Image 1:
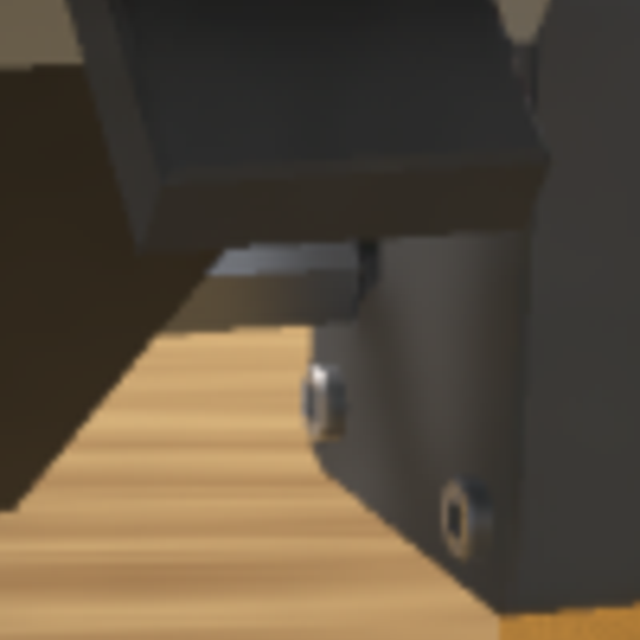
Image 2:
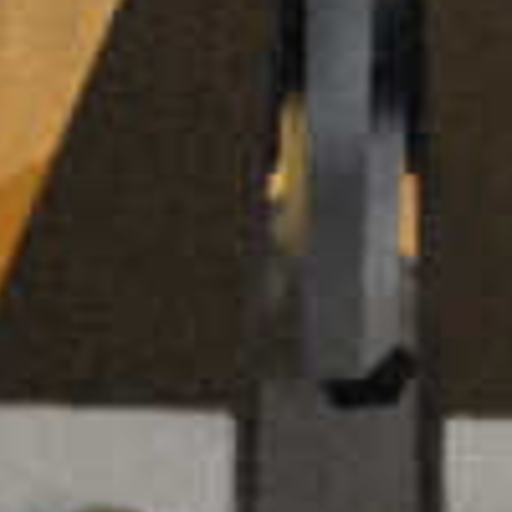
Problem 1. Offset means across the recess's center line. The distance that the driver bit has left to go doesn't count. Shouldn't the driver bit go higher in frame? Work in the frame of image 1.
Yes
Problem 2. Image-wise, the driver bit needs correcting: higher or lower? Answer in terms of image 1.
Higher
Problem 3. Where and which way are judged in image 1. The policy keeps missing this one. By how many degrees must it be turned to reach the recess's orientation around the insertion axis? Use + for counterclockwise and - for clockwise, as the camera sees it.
16°
